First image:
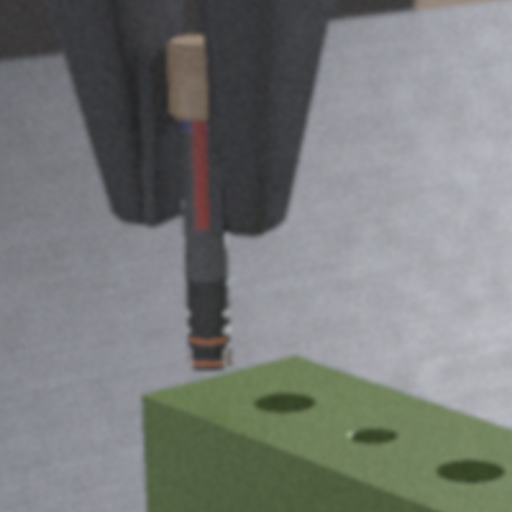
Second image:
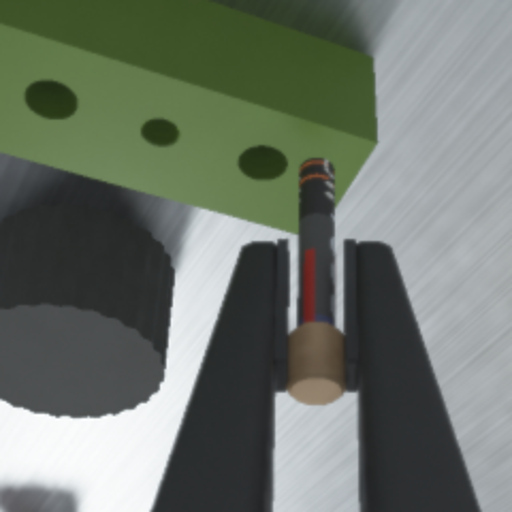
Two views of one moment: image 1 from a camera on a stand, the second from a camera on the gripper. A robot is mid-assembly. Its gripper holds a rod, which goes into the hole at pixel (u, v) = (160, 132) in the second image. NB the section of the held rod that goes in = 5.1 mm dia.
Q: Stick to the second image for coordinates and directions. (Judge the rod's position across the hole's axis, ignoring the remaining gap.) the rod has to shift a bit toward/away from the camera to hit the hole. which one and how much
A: toward, 1 mm
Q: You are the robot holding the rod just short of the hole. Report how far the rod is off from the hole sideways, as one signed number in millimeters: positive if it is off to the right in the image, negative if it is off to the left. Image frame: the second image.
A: +23 mm
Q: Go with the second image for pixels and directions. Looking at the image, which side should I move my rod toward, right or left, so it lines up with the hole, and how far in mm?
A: Left, 23 mm
